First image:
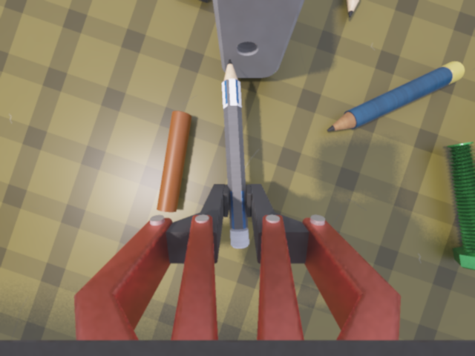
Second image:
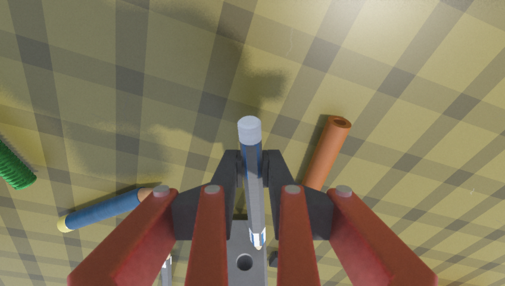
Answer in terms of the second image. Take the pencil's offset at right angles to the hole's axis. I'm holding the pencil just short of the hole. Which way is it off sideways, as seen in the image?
Right.
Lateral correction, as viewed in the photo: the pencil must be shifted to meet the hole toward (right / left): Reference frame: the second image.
Left
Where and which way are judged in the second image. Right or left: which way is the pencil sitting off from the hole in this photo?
right
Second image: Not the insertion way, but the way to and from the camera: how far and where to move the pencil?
6.7 mm closer to the camera
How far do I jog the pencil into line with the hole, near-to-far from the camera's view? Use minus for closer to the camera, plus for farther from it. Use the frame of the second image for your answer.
-6.7 mm
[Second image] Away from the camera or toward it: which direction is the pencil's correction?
Toward the camera.
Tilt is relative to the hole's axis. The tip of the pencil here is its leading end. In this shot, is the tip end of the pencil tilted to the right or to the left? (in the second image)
It's tilted to the right.
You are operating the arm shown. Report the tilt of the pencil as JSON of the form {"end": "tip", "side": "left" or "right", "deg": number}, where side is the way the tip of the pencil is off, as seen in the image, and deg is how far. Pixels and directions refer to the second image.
{"end": "tip", "side": "right", "deg": 3}
